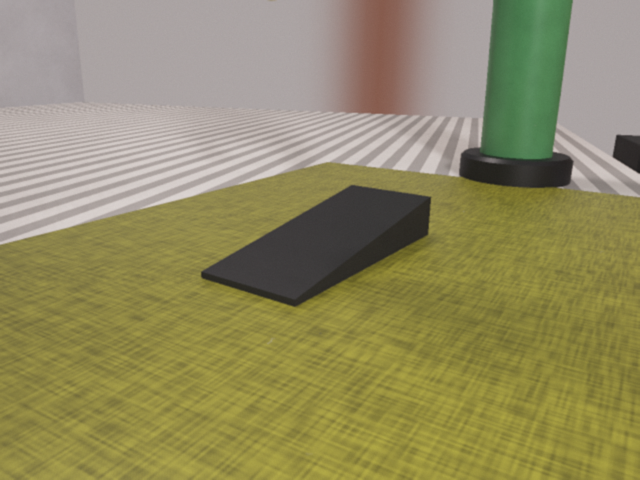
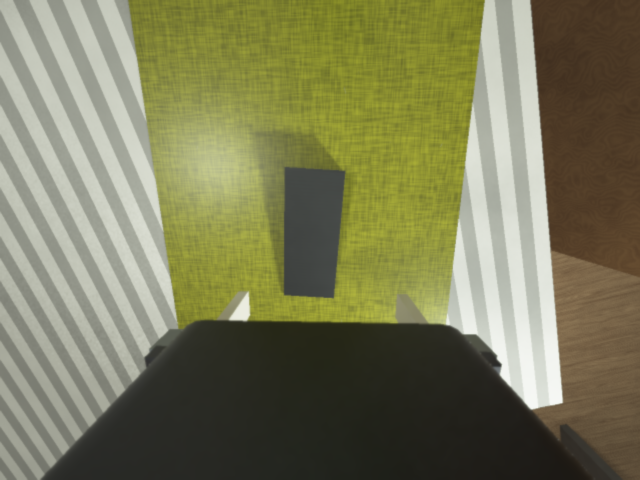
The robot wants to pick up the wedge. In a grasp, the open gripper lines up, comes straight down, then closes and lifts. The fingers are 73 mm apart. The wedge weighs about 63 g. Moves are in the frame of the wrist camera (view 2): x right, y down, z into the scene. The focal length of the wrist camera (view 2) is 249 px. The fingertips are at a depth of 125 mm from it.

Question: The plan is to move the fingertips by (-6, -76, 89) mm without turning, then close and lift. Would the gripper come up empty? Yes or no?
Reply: No

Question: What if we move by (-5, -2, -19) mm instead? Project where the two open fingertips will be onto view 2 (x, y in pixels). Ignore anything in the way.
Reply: (224, 309) and (396, 311)

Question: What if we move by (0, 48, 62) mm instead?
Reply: (272, 345) and (370, 347)

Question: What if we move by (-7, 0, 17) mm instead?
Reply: (245, 294) and (373, 296)

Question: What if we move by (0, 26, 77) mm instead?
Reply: (276, 310) and (366, 311)

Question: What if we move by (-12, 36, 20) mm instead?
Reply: (239, 355) and (364, 357)

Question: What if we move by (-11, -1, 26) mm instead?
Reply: (243, 289) and (363, 291)

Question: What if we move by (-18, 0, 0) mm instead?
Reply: (213, 302) and (358, 305)

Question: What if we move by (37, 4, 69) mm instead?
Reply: (322, 285) and (416, 287)
